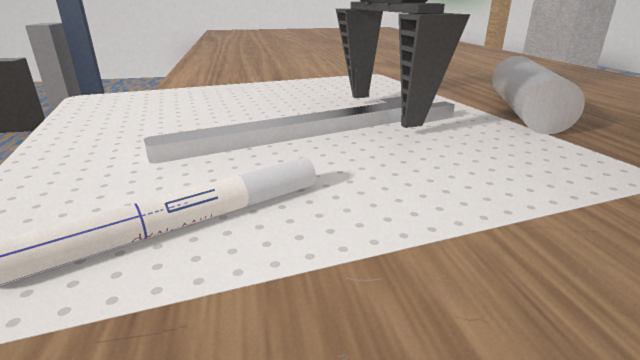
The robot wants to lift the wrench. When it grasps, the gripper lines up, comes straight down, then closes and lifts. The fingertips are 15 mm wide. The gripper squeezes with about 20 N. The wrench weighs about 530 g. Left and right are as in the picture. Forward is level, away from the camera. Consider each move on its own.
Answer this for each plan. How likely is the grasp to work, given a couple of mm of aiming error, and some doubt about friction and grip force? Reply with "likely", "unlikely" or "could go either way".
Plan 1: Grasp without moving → could go either way
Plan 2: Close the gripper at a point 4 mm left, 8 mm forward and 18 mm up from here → unlikely
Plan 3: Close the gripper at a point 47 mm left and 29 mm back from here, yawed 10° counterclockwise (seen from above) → likely
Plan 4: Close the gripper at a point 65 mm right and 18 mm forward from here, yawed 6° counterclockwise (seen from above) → unlikely
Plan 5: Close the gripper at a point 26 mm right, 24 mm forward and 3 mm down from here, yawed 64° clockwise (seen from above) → unlikely
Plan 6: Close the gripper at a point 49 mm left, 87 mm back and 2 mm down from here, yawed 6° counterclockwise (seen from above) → unlikely
